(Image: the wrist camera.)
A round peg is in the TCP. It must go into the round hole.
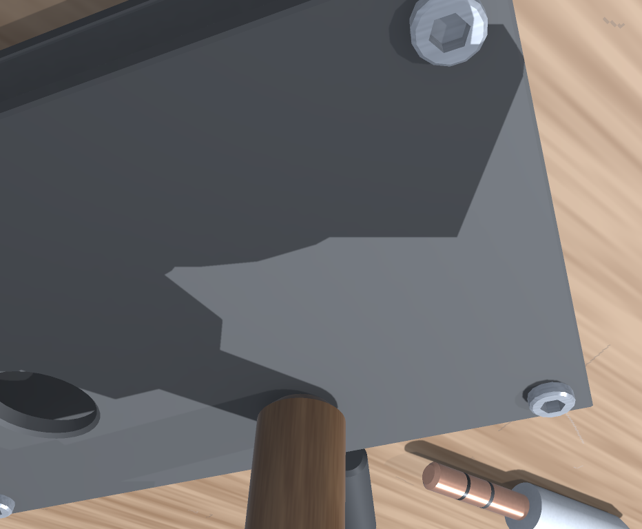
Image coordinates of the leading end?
[302, 410]
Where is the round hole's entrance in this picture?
[37, 407]
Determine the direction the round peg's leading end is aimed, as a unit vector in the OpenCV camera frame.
[0.00, -0.71, 0.70]
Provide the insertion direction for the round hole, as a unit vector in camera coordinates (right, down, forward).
[0.00, -0.71, 0.70]
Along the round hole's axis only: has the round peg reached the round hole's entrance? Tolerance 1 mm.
yes
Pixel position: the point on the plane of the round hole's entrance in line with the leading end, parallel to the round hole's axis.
[302, 410]
